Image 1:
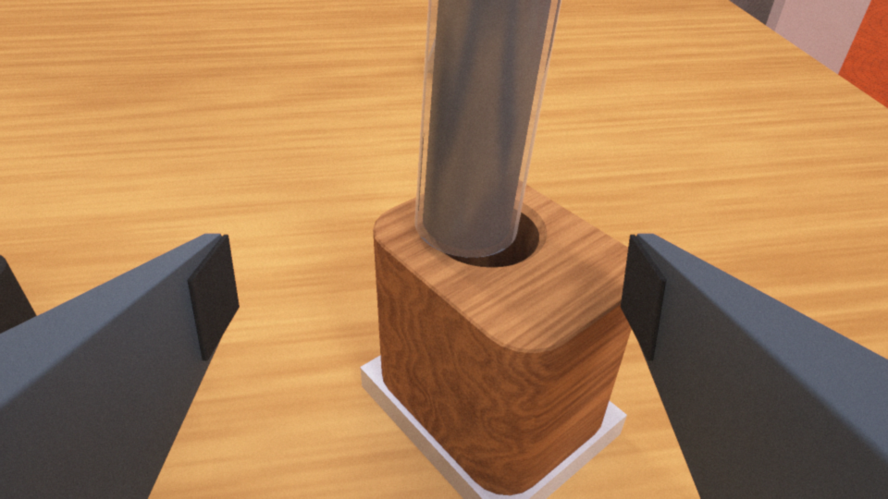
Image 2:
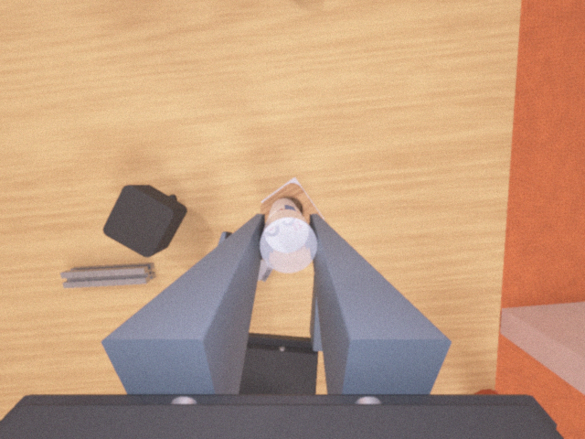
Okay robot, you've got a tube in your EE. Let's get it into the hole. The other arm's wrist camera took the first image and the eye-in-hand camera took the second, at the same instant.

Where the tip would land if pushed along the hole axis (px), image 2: (283, 211)
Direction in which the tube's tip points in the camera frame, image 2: [-0.05, -0.16, 0.99]

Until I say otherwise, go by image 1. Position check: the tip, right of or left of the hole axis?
Left

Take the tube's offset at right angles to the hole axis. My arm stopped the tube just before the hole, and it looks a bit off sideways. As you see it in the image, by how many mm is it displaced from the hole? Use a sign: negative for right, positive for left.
+5.2 mm
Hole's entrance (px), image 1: (486, 227)
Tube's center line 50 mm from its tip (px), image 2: (285, 220)
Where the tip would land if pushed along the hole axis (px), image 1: (465, 229)
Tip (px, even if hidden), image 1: (465, 227)
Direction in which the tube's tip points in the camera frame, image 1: [-0.08, 0.77, 0.63]

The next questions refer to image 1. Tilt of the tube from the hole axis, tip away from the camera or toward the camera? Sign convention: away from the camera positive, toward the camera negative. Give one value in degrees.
-1

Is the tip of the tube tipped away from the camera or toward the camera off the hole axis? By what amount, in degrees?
Toward, 1°
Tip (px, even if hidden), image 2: (283, 211)
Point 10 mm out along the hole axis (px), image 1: (489, 194)

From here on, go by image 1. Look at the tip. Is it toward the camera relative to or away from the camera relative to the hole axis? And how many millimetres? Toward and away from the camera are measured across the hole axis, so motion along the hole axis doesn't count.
Toward, 1.4 mm

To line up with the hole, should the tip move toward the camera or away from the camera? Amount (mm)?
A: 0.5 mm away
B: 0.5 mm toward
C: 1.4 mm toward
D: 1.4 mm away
D

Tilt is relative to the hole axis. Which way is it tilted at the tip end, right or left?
left
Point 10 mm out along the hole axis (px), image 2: (289, 212)
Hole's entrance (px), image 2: (289, 210)
